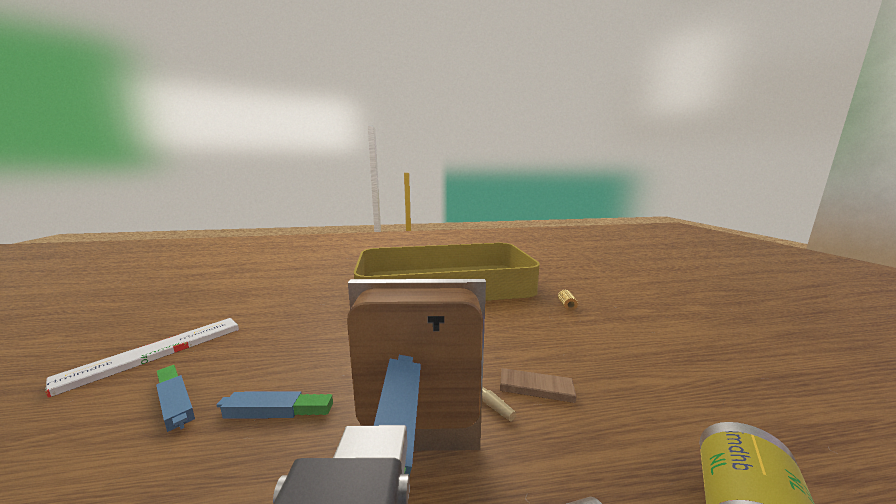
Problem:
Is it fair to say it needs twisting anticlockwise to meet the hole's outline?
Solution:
Yes
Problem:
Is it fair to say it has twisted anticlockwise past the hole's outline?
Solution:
No
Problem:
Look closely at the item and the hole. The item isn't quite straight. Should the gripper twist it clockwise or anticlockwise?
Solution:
anticlockwise
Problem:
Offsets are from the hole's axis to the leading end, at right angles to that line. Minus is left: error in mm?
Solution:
-11 mm
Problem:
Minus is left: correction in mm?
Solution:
11 mm
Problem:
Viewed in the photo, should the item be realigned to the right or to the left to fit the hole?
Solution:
Right
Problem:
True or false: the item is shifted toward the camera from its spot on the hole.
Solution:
False
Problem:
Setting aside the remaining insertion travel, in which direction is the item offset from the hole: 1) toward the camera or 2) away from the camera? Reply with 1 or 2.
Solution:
2
